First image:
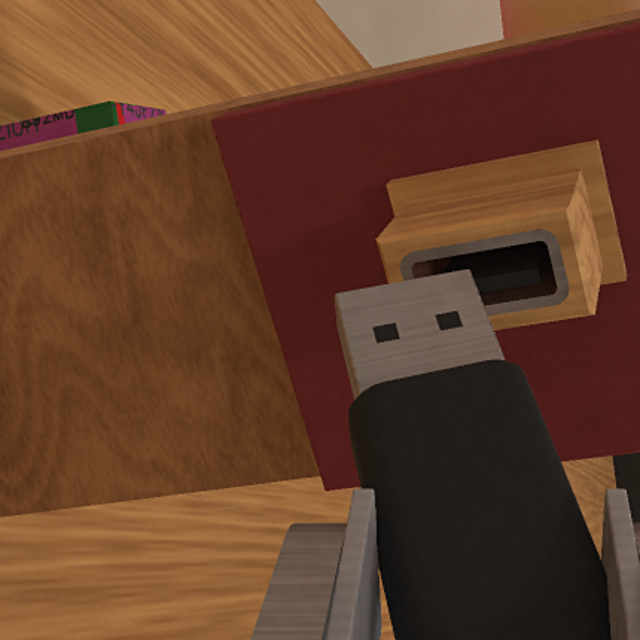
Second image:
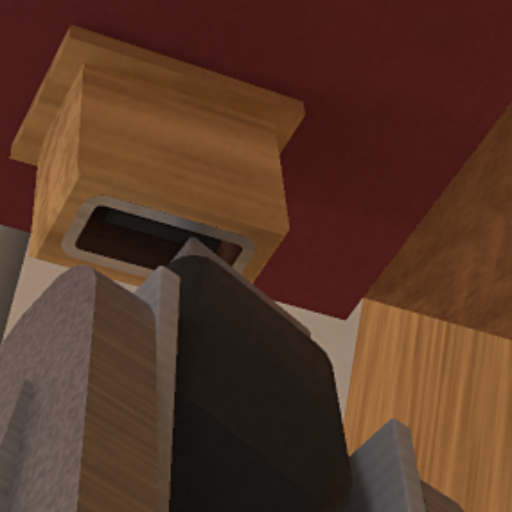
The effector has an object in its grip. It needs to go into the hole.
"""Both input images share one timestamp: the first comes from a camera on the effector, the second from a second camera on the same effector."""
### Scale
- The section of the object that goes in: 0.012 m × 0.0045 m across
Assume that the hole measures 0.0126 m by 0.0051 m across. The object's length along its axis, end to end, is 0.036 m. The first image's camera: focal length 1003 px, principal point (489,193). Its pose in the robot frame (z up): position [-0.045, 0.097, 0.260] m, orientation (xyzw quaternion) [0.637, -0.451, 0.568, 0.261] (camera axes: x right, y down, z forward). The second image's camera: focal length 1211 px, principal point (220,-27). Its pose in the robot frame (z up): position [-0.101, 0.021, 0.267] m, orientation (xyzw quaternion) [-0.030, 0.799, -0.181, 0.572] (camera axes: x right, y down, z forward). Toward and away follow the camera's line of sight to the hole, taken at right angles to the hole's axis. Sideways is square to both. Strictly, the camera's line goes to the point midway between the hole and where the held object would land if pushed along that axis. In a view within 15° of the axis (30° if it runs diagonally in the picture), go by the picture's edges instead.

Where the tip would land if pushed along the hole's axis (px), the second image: (231,273)
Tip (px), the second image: (234,305)
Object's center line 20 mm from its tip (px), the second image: (225,388)
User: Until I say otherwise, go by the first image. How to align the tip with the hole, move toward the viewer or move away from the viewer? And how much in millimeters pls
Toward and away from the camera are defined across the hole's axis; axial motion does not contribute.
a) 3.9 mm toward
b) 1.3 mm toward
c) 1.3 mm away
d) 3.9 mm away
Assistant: a
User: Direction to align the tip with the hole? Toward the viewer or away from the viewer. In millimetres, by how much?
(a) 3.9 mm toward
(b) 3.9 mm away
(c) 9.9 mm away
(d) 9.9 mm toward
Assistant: a
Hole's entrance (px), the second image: (159,246)
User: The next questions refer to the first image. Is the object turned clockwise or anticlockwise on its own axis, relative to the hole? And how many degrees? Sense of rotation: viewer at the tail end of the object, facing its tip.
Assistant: Clockwise, 14°
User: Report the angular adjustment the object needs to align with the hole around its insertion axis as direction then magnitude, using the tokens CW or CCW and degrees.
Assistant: CCW 14
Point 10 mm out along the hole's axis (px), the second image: (161,349)
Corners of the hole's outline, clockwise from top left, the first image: (410,263), (546,239), (558,293), (424,315)
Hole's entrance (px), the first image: (483,278)
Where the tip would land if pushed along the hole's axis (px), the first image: (412,283)
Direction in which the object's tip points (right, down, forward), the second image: [0.04, 0.01, 1.00]
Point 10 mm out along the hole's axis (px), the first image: (462,323)
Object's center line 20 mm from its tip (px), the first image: (463,488)
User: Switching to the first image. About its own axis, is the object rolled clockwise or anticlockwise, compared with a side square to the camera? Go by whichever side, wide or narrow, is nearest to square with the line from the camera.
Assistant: Clockwise
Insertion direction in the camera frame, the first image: [0.16, -0.28, 0.95]
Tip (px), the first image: (403,297)
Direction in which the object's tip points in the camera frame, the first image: [-0.28, -0.62, 0.73]
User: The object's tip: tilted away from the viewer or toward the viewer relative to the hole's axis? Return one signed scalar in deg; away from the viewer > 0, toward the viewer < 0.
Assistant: -10
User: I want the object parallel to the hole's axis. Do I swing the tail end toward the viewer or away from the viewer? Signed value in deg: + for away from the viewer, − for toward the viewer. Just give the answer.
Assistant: -10
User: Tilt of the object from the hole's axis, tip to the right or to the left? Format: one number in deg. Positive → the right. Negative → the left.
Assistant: -34
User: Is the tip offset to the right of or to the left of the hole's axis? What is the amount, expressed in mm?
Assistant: Left, 5.4 mm
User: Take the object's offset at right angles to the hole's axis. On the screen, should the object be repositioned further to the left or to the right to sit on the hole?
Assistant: It should be repositioned further to the right.
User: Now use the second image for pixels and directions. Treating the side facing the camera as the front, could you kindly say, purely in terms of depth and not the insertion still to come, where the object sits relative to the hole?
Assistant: Behind it
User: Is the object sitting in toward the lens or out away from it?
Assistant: out
